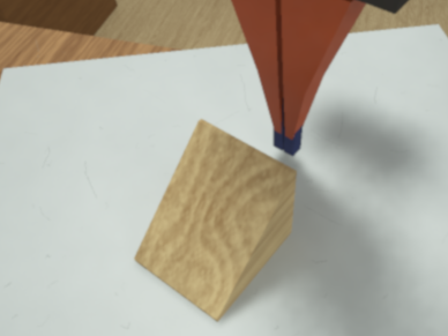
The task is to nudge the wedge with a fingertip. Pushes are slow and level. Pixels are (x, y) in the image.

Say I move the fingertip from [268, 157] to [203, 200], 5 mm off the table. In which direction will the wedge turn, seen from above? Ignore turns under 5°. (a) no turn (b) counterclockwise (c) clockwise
b
